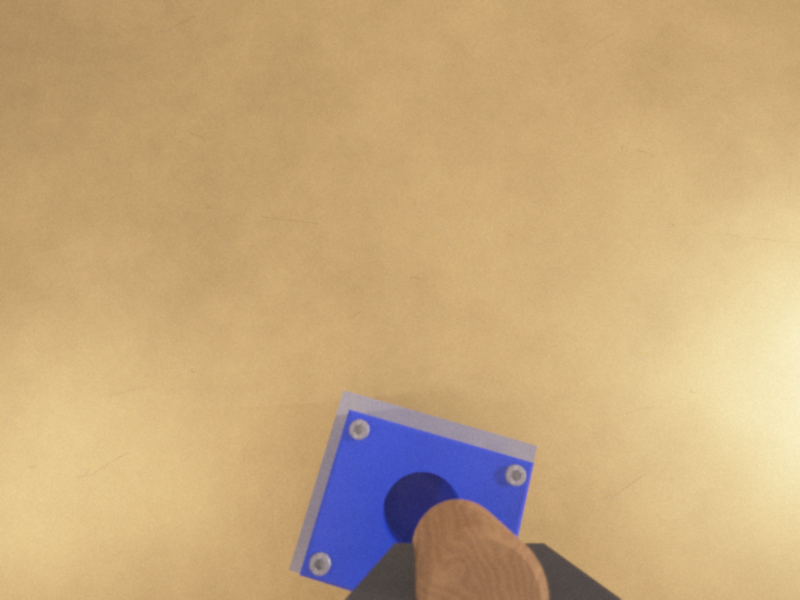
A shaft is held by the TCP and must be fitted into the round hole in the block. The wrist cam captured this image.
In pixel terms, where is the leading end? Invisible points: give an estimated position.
(458, 547)
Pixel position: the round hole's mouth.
(422, 513)
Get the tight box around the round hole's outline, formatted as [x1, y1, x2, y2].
[382, 472, 461, 556]
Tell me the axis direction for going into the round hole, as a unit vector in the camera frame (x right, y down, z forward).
[0.00, 0.24, 0.97]
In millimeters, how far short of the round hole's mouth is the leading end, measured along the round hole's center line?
Hard to tell when looking along the axis: probably 29 to 49 mm. A side view would settle it.
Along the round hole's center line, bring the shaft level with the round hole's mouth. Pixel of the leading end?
(447, 527)
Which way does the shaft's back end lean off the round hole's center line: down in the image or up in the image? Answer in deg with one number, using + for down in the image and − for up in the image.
1
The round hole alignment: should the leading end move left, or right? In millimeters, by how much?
8 mm left
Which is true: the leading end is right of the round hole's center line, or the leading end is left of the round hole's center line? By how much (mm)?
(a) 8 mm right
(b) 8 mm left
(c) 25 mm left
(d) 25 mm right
a
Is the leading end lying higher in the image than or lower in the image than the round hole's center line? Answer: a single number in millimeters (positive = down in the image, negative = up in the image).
4
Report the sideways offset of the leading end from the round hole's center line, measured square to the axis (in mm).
9
